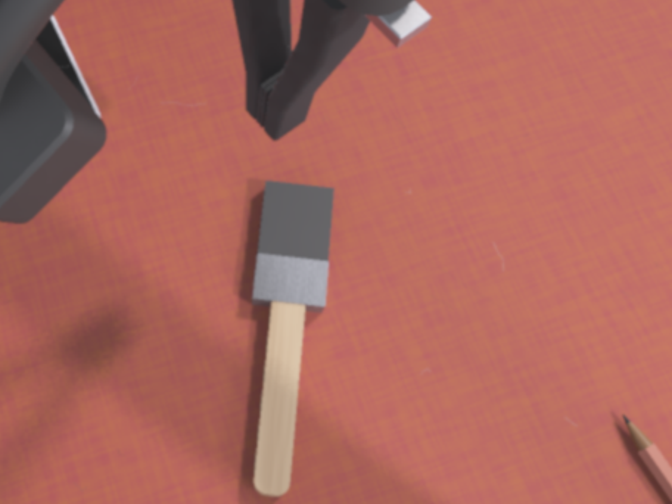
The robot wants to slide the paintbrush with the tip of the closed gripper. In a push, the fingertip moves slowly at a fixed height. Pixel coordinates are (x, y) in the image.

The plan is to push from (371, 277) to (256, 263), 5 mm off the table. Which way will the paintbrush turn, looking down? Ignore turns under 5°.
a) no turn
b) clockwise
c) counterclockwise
c
